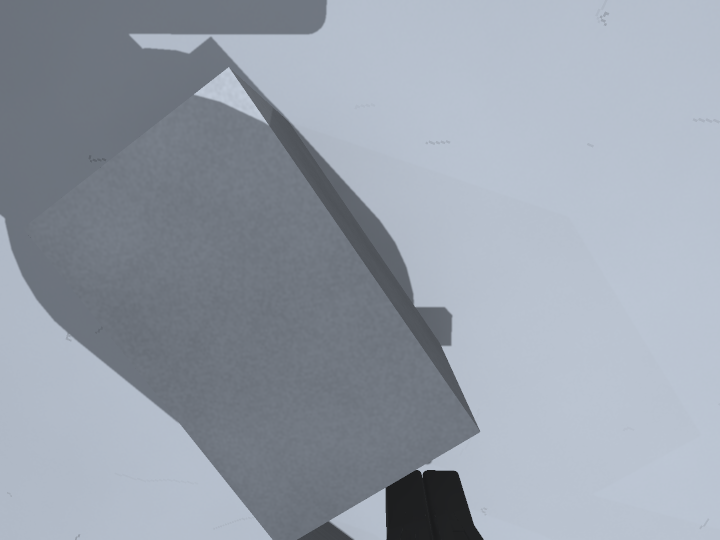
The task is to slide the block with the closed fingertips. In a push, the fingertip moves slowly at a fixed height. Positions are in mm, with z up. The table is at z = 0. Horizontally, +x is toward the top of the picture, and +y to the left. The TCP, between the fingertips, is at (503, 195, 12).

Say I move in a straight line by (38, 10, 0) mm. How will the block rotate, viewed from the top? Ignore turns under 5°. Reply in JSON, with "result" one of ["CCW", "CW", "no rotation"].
{"result": "CCW"}
